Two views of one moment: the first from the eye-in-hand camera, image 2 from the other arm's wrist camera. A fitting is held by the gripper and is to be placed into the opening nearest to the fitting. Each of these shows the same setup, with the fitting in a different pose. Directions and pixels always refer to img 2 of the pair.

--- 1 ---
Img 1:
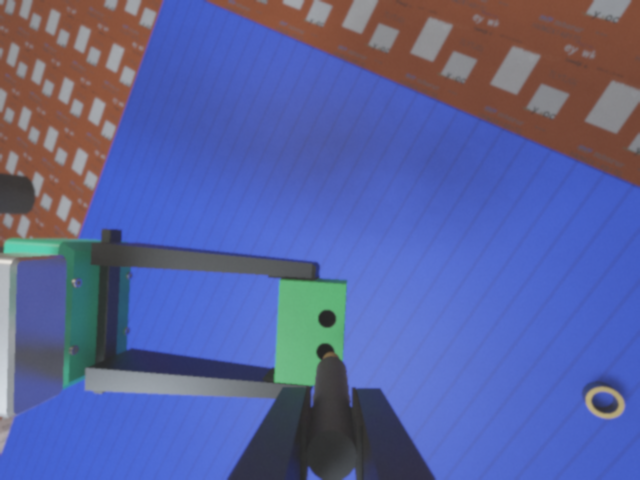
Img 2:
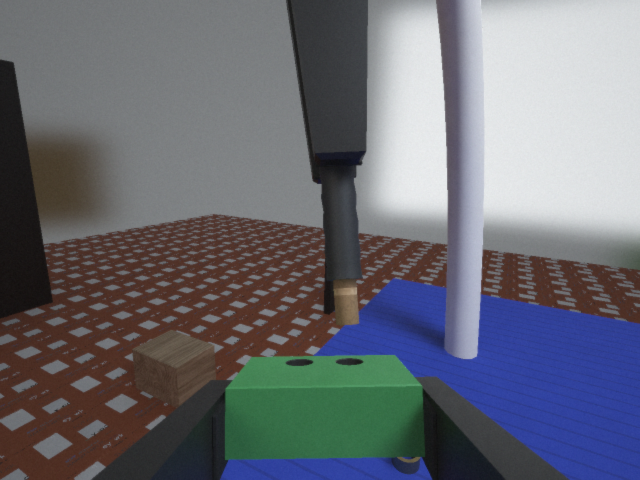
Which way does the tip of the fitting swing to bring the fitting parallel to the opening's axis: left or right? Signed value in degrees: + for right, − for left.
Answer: -3
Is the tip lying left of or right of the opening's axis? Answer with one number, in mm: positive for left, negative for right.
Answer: 0
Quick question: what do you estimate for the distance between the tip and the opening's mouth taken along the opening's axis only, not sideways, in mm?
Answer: 11 mm

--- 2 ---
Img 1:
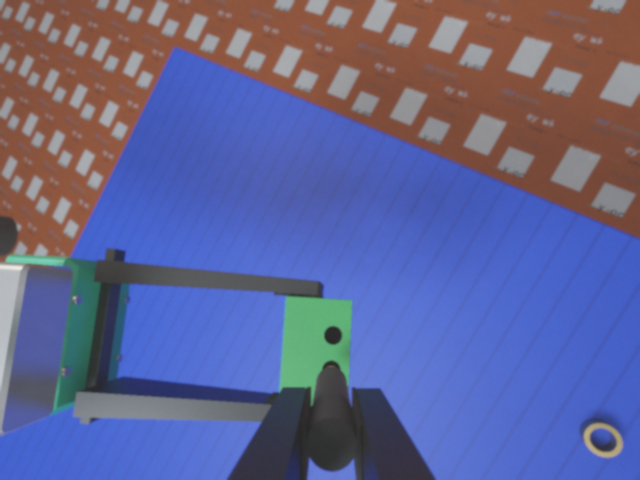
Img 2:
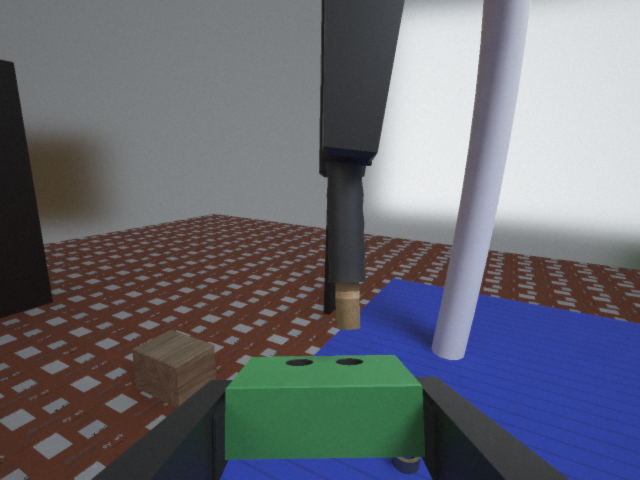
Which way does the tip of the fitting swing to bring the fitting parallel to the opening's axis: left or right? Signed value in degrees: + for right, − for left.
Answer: 0
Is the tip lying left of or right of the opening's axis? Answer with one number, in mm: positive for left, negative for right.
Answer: 0
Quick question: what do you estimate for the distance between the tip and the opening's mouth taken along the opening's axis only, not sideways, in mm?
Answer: 11 mm

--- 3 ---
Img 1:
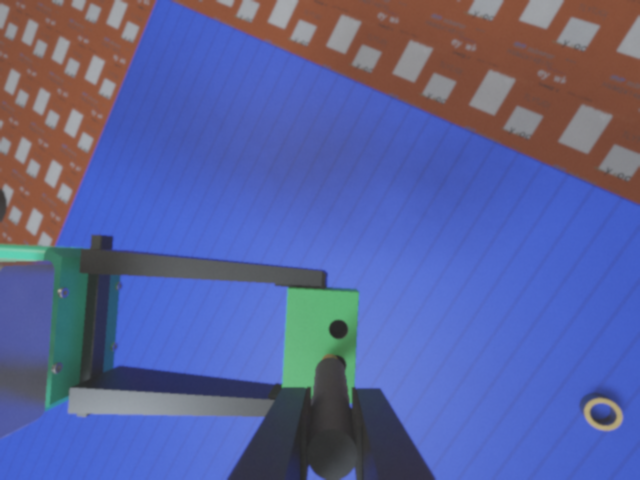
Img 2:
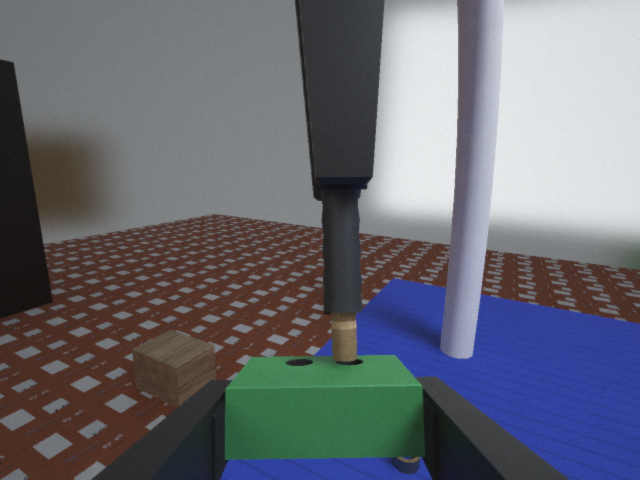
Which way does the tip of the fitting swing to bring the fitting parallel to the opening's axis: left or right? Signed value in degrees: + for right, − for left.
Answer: 0
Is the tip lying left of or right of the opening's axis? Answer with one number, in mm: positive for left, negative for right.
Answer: 1
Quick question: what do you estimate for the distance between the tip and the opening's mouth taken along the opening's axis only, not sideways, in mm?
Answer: 2 mm

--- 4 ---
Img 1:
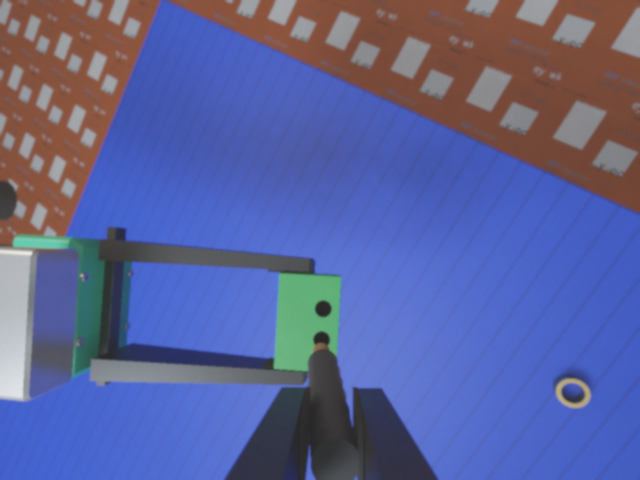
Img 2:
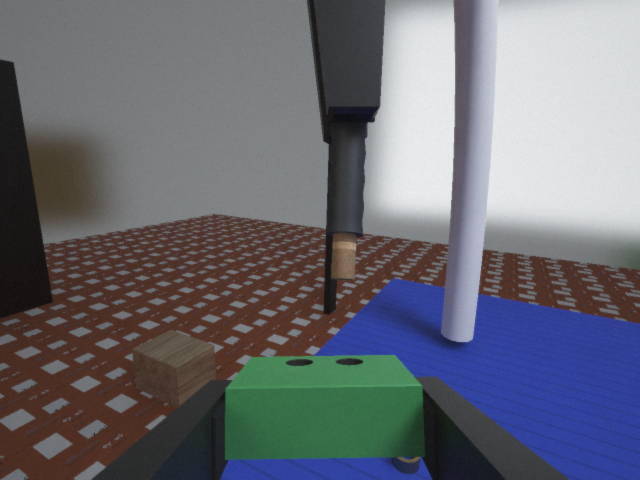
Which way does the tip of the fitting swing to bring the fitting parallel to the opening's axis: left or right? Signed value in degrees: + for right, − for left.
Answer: 4
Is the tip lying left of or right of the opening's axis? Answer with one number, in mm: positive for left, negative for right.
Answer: 1
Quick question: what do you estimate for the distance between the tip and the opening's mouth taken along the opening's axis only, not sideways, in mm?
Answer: 26 mm
